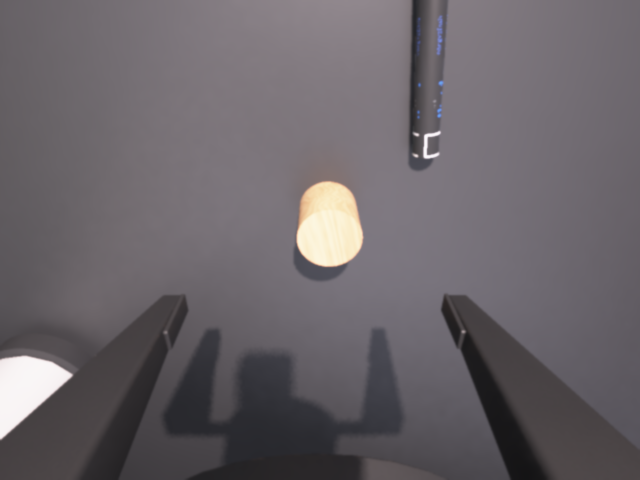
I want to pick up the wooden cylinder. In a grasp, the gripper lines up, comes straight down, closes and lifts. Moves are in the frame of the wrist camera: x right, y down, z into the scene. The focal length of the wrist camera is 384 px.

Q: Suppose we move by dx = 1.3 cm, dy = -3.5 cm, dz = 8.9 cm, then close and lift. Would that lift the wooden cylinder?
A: Yes
